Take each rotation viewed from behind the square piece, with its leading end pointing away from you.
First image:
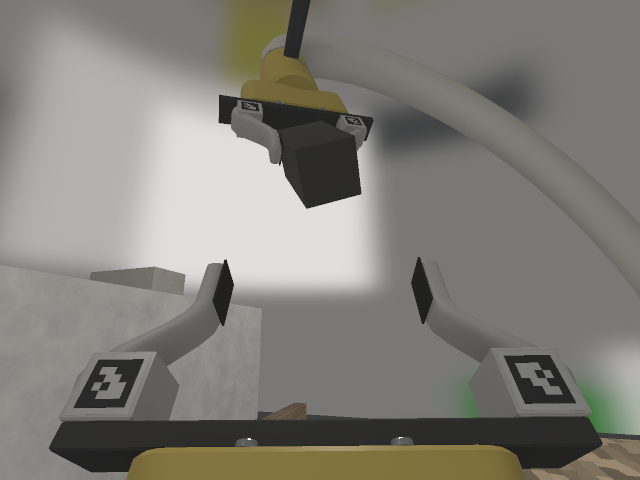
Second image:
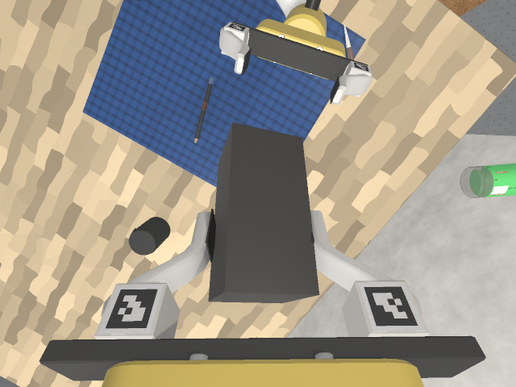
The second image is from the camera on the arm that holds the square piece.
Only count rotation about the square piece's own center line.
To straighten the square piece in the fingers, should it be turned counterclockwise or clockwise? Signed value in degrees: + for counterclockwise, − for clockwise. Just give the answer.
+18.7

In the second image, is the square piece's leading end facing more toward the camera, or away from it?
Away

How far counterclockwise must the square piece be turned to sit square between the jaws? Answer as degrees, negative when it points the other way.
+18.7
